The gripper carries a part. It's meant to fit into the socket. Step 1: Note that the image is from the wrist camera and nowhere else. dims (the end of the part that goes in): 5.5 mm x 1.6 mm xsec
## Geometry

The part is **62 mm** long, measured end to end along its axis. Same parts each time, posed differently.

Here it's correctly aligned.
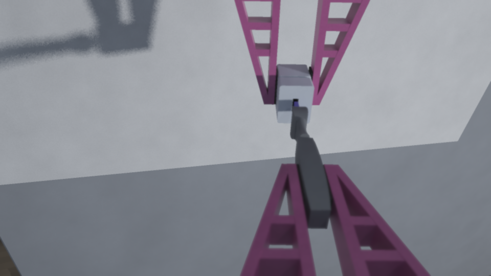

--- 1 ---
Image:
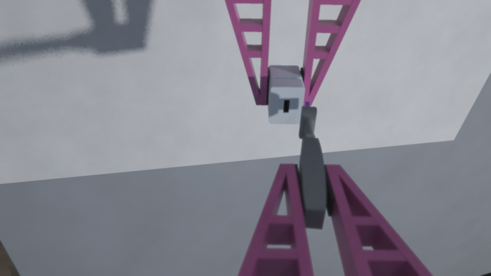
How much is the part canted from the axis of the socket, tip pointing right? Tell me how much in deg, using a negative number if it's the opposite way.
5
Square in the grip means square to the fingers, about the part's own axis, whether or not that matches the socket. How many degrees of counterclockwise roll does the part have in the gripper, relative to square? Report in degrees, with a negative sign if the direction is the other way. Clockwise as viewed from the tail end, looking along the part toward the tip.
0
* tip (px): (306, 107)
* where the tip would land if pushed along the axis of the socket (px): (305, 103)
